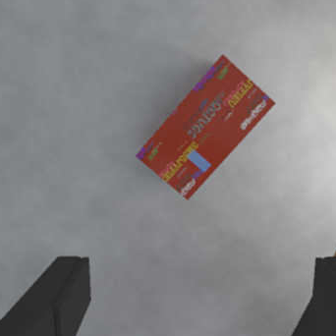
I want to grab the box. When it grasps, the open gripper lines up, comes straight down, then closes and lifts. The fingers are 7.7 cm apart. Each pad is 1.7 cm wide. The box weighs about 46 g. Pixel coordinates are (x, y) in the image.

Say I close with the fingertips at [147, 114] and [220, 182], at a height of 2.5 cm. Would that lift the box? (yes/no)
yes
